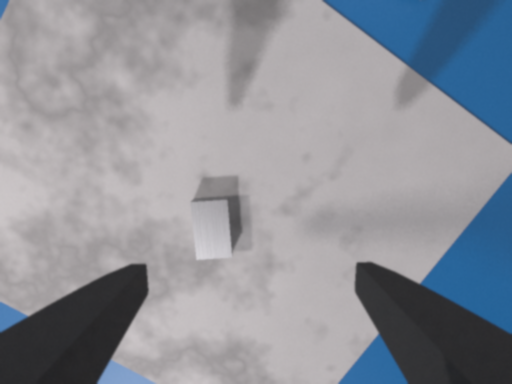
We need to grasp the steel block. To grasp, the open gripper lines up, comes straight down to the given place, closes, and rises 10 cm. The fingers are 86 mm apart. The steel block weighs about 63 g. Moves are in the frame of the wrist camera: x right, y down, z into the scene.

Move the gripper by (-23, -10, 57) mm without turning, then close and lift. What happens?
It's held firmly, and lifts cleanly.
